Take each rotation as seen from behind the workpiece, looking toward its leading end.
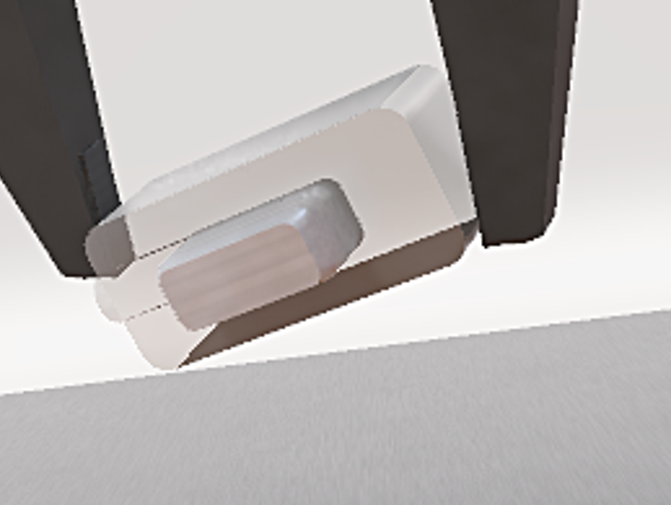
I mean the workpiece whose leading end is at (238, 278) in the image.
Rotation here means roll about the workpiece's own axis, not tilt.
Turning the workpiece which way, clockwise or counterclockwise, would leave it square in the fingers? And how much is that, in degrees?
16° counterclockwise

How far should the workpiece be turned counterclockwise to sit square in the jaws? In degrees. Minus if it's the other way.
16

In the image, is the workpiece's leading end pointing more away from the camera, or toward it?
toward
